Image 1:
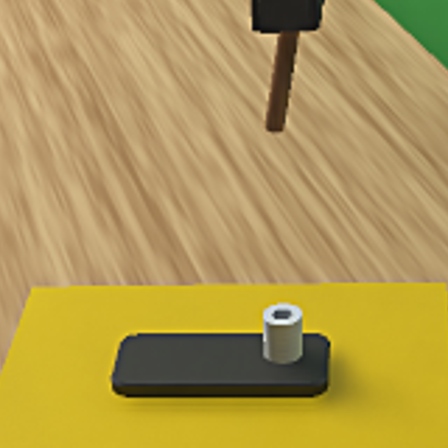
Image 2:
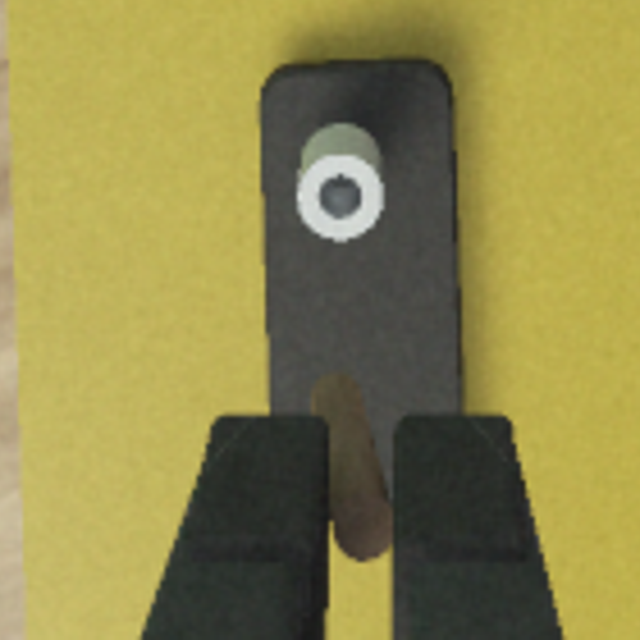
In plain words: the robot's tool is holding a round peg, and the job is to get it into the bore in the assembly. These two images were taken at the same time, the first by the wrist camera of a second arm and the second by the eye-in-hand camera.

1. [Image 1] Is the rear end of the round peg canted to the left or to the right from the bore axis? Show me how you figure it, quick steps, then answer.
Tip at (274, 128)
20 mm back along its center line: (286, 46)
If it were straight, that would be at (271, 42)
The difference has a component of 15.3 px to the right
At about 4.57 px/mm, that's 15.3 / 4.57 = 3.3 mm
Its rear end leans asin(3.3 / 20) = 9° that way, so its tip points to the left
Answer: right
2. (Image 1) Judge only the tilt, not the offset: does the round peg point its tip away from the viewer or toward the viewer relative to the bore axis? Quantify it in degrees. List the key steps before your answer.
If it were straight, the round peg would be seen about 65° from end-on
It's seen about 60° from end-on
Its rear end leans 65 - 60 = 5° toward the viewer, so its tip points away from the viewer
Answer: away, 5°
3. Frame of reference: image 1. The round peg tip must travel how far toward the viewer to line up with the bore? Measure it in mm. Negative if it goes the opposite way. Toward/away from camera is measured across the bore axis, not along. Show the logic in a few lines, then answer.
Image 1: tip at (274, 128), bore at (282, 314)
Image 2: tip at (335, 399), bore at (340, 196)
Let g be the gap along the axis, d the offset away from image 1's camera, and s the offset to the right in image 1
s ≈ -0.5 mm
In image 1 it looks 42.4 mm out along the axis: 0.85 g + 0.53 d = 42.4
In image 2 it looks 0.2 mm across the axis (right is positive): -0.99 d - 0.14 s = 0.2
Solving: g = 50.0 mm, d = -0.1 mm
Answer: -0.1
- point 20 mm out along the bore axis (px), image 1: (280, 244)
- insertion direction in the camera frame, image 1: [0.08, 0.75, 0.66]
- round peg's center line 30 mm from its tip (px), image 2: (361, 511)
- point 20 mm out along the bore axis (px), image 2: (338, 262)
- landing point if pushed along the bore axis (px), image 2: (341, 201)
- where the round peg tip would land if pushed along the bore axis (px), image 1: (280, 314)
